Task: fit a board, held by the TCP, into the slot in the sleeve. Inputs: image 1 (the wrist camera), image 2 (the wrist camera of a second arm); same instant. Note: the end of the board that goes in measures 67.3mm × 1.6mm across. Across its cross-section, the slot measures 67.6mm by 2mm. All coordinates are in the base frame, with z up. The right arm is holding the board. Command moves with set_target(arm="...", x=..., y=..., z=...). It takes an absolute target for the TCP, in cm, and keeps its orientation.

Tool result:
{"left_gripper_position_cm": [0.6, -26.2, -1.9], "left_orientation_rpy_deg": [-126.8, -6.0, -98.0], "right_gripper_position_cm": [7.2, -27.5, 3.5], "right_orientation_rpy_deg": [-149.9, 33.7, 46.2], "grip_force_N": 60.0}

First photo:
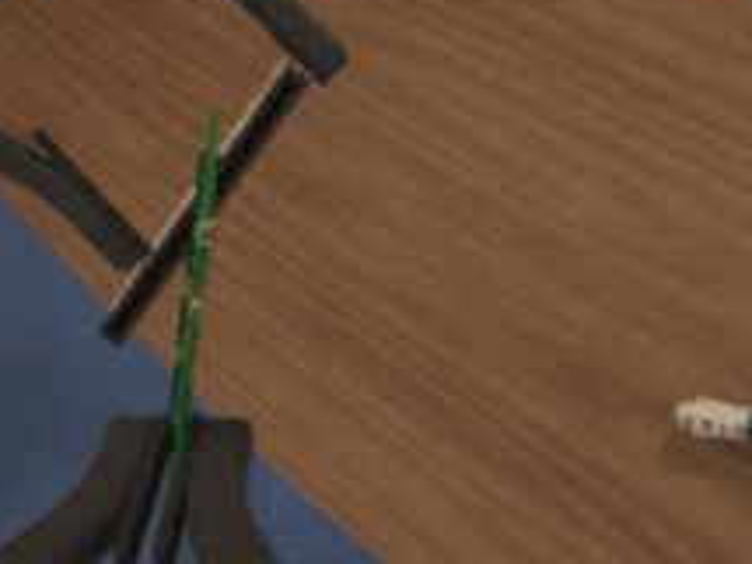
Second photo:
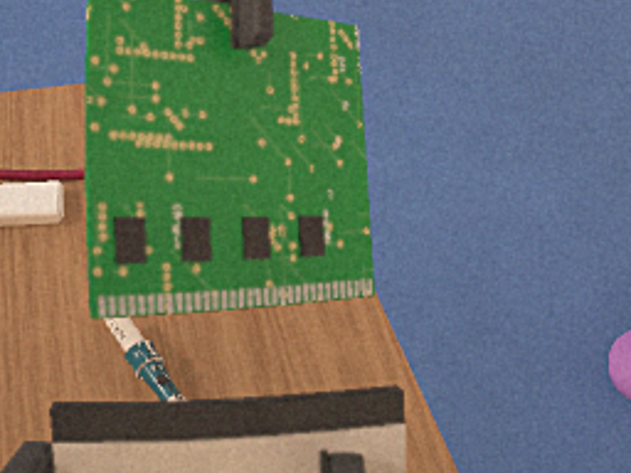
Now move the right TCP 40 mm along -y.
set_target(arm="right", x=7.2, y=-31.5, z=3.5)
